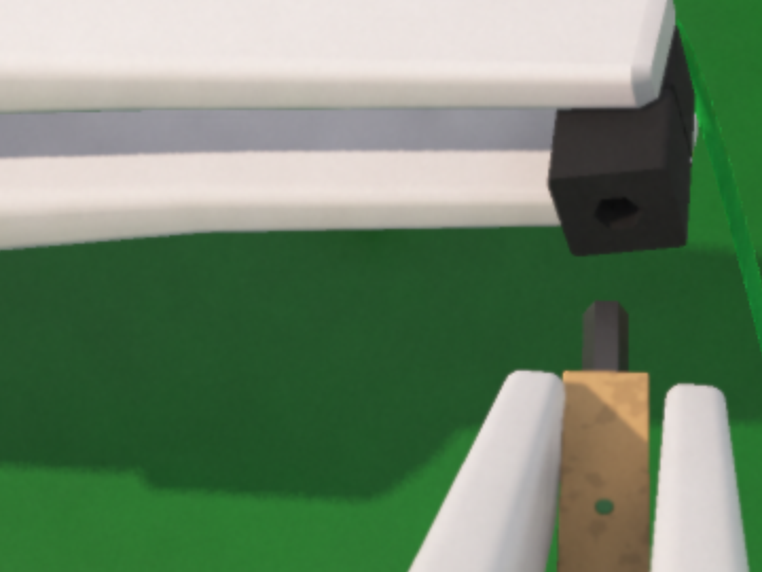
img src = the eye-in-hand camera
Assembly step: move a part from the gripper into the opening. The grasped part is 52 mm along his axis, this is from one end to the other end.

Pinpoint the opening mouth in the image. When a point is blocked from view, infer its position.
x=618, y=213

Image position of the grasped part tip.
x=606, y=312

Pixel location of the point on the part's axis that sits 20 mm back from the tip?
x=604, y=469

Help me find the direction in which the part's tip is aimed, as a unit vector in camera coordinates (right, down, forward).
[-0.03, -0.77, 0.64]

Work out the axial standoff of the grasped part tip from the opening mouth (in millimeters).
11 mm

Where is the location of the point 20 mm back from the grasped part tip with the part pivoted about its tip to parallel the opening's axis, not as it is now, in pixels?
x=591, y=470

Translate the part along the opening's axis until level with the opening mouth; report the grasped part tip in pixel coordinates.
x=613, y=233

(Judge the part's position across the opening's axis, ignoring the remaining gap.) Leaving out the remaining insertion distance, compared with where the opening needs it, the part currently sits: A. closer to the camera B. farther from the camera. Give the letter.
B

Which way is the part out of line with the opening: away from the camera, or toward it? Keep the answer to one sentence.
It is out of line away from the camera.

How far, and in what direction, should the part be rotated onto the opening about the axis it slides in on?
14 degrees counterclockwise

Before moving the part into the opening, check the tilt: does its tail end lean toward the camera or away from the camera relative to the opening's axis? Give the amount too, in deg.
toward, 1 degree
